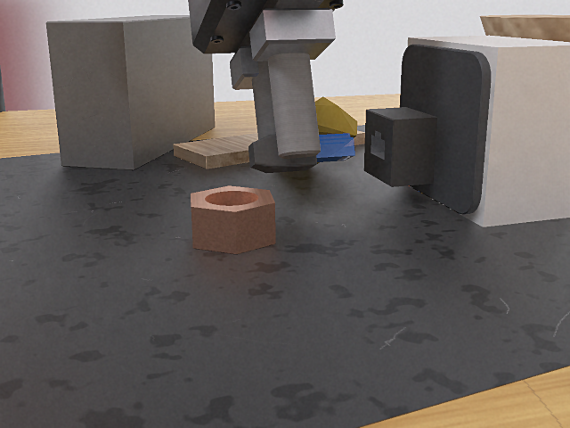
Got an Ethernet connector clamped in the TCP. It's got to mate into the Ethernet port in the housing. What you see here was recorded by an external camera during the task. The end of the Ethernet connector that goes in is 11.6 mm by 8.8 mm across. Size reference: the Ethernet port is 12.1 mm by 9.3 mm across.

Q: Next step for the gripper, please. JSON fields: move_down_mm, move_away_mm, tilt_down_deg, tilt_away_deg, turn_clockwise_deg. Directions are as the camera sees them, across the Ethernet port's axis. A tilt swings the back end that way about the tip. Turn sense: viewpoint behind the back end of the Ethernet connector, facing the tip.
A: {"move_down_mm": 0.0, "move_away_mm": 0.0, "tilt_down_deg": 1, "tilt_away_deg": -2, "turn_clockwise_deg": 22}
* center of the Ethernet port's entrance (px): (377, 147)
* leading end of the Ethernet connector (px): (349, 149)
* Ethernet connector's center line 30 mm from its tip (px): (270, 154)
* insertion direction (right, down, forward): [0.96, -0.09, 0.27]
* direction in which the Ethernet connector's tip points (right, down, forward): [0.97, -0.08, 0.24]
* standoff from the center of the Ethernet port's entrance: 11 mm
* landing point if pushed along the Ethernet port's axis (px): (377, 147)
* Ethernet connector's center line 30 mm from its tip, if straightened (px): (271, 154)
